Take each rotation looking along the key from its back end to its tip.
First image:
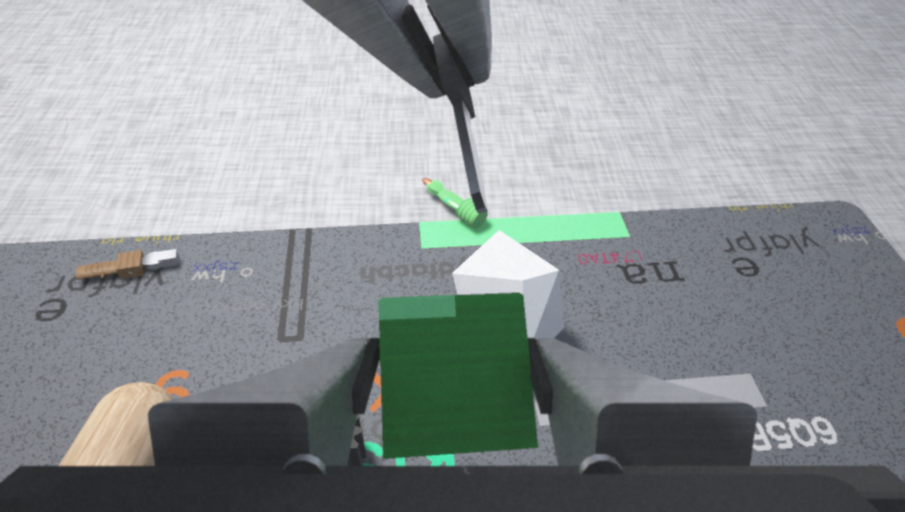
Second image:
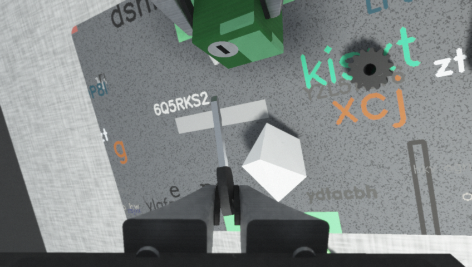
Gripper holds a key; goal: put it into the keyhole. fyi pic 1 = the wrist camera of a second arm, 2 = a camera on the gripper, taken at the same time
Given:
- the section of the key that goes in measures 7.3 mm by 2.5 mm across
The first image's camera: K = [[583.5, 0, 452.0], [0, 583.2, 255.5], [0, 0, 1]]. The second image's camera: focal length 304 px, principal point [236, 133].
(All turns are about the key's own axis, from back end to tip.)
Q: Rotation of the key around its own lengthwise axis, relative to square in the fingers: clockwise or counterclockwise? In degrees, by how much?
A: 9° counterclockwise
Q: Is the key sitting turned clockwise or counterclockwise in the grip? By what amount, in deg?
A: 9° counterclockwise
